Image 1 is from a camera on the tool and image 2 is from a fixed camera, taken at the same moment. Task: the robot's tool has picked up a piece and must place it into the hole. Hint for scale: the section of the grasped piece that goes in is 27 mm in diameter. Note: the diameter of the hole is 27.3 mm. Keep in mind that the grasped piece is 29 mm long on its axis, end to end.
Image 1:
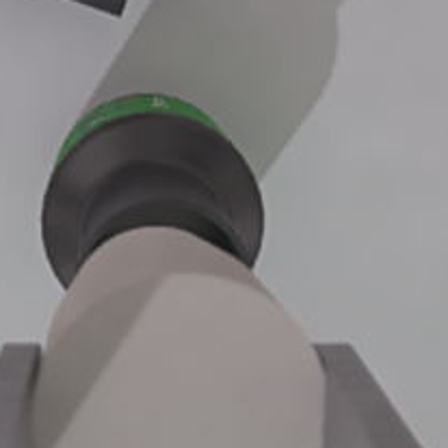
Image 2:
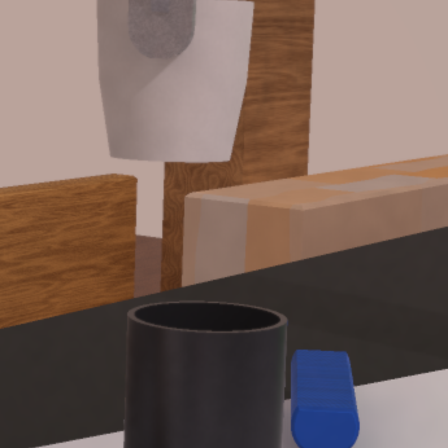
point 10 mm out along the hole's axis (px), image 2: (209, 263)

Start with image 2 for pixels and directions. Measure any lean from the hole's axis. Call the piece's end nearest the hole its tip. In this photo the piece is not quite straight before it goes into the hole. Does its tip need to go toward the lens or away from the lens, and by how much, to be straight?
Away from the lens, 2°
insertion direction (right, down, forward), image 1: [-0.02, -0.17, 0.98]
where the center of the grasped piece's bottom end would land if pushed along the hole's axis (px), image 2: (164, 316)
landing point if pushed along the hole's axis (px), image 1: (145, 242)
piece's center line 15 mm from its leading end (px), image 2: (172, 76)

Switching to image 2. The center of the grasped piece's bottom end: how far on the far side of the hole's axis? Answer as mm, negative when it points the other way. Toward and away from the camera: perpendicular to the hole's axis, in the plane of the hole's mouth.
-2
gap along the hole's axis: 30 mm
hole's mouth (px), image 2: (207, 316)
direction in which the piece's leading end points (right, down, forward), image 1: [-0.07, -0.17, 0.98]
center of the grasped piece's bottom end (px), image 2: (169, 158)
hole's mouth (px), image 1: (164, 285)
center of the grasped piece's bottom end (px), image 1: (154, 308)
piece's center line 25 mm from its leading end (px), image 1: (177, 398)
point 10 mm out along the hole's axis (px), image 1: (168, 307)

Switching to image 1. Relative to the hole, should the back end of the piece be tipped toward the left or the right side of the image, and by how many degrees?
Toward the left side, 2 degrees

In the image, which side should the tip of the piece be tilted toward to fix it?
Right
